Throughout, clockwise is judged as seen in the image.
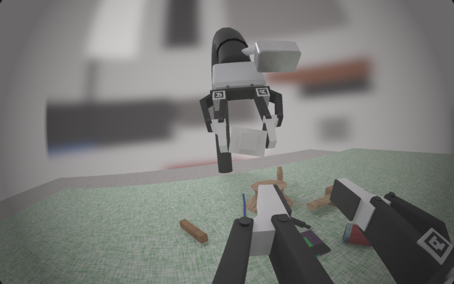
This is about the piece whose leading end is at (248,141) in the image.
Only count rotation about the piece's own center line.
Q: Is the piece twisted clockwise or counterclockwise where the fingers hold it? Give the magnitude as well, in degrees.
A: 13 degrees clockwise
